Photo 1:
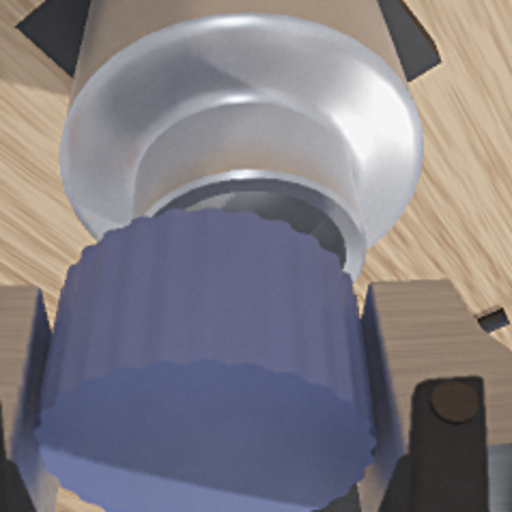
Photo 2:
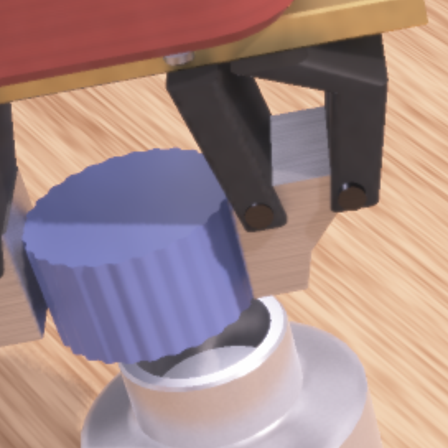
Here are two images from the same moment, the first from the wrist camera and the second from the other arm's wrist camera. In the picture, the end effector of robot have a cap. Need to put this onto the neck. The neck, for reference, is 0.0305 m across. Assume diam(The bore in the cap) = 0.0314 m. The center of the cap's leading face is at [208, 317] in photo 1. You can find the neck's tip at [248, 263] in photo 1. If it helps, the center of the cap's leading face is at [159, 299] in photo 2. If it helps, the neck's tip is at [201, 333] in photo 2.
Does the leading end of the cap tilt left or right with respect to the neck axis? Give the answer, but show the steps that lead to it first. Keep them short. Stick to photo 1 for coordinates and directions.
Leading end at [208, 317]
10 mm back along its center line: [206, 385]
If it were straight, that would be at [209, 387]
The difference has a component of 3.1 px left
At about 8.99 px/mm, that's 3.1 / 8.99 = 0.3 mm
Its rear end leans asin(0.3 / 10) = 2° that way, so its leading end points right
Answer: right

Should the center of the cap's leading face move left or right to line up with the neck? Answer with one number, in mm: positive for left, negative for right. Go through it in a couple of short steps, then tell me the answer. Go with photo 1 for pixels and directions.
Leading end at [208, 317], neck at [248, 263]
Gap along the axis ≈ 8.6 mm
Pushed straight on, it lands at [207, 264]
Its miss has a component of 41.3 px left
Scale that way ≈ 7.89 px/mm
Offset = 41.3 / 7.89 = 5.2 mm
Answer: -5.2
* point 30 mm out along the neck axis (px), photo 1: [262, 476]
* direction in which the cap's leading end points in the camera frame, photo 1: [0.01, -0.64, 0.77]
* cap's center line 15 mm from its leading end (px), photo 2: [134, 227]
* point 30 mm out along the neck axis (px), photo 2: [158, 190]
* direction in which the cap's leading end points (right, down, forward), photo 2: [0.18, 0.81, 0.55]
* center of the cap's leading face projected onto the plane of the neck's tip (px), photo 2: [171, 338]

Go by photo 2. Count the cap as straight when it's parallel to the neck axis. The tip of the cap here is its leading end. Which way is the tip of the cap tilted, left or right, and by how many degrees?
Right, 2 degrees

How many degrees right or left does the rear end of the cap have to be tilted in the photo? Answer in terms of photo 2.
2° right.

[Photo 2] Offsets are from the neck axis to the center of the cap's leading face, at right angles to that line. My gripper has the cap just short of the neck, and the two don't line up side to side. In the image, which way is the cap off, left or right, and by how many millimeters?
Left, 5.2 mm

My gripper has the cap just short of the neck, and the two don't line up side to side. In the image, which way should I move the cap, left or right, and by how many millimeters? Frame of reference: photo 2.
Right, 5.2 mm
